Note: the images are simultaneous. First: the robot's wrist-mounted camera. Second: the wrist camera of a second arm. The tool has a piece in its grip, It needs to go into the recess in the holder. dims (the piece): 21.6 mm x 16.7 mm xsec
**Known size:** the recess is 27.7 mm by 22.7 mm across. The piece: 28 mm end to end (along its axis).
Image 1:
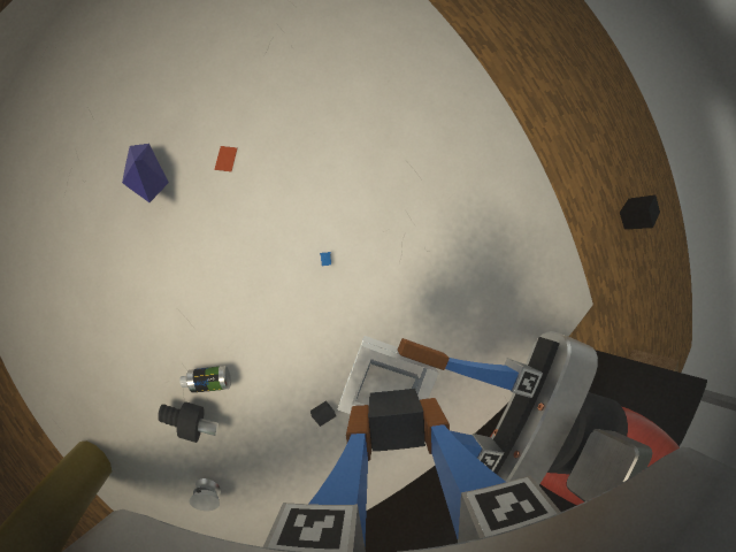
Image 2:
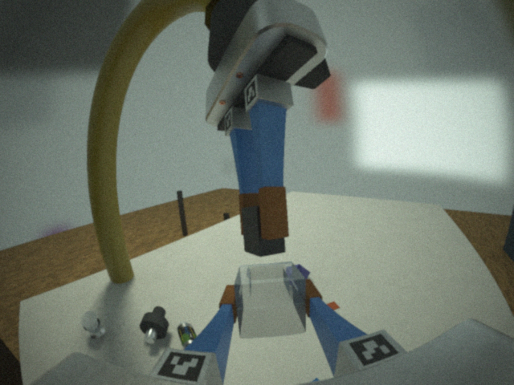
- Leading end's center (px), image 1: (393, 406)
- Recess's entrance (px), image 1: (387, 392)
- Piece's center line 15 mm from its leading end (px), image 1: (395, 419)
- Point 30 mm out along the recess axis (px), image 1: (390, 415)
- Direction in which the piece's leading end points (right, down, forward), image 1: [0.03, 0.04, 1.00]
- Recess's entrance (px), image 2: (267, 271)
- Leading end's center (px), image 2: (264, 252)
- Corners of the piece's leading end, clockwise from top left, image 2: (244, 251), (267, 248), (285, 252), (259, 257)
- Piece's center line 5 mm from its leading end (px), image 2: (263, 244)
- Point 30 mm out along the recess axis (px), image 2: (264, 224)
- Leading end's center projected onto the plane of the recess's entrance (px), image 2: (265, 273)
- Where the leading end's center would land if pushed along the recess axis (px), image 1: (392, 396)

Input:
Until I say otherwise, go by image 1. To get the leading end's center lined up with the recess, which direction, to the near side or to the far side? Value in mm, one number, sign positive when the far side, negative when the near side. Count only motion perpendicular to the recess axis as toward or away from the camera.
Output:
-2.7

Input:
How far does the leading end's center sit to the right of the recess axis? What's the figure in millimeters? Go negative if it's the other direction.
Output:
2.0

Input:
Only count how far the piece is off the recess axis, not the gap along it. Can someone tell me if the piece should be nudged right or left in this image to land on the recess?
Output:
It should be nudged left.

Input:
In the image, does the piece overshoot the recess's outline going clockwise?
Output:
No.

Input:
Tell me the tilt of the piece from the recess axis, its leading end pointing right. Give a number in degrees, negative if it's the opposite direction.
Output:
0.0

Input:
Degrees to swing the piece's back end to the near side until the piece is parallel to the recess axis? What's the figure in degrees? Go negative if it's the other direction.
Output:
0.0

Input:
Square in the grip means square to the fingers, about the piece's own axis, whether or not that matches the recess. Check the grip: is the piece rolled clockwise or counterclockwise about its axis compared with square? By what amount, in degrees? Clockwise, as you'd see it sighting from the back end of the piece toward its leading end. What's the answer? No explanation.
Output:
0.0 degrees
